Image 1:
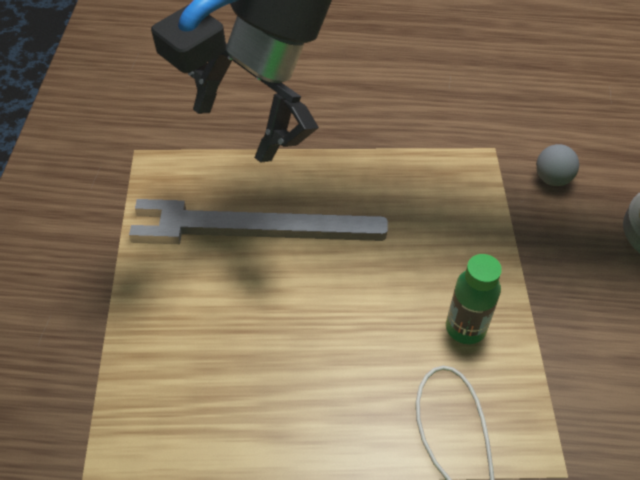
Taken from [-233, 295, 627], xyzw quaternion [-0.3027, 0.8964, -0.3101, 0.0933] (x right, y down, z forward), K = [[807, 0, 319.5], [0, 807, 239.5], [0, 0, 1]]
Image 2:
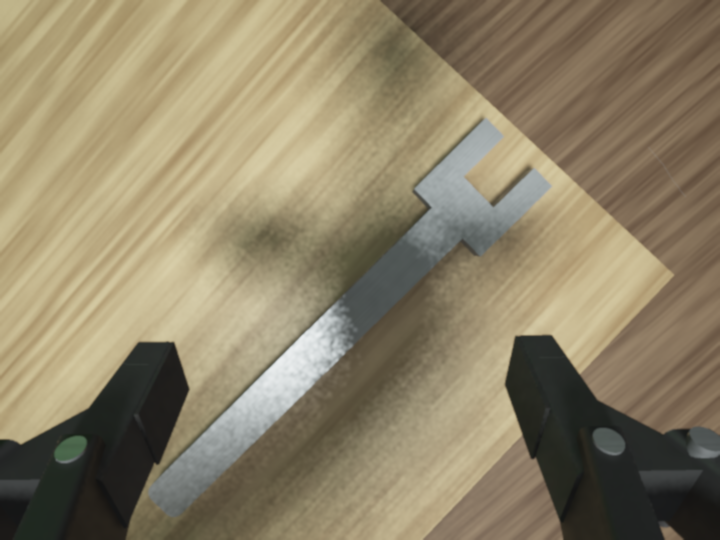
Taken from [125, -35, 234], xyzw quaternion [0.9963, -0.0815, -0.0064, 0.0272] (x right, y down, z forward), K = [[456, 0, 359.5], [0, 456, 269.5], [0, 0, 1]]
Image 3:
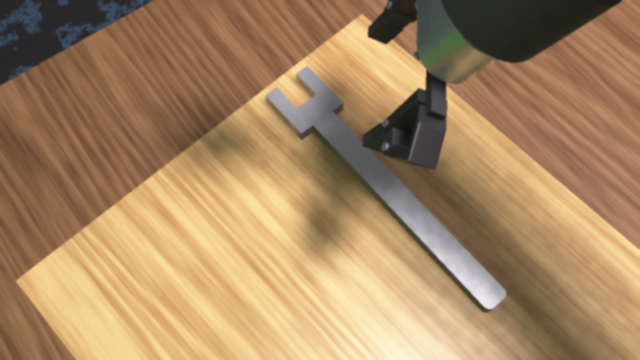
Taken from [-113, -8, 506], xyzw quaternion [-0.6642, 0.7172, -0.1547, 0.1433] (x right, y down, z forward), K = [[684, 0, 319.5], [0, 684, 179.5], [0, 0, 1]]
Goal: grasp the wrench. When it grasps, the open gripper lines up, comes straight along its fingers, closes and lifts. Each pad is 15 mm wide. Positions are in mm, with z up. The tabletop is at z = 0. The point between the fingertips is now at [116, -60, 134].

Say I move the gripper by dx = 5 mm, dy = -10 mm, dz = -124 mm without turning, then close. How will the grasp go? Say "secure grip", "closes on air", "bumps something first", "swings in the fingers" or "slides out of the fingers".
slides out of the fingers

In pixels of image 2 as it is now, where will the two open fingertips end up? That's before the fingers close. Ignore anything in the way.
[294, 316] and [440, 314]
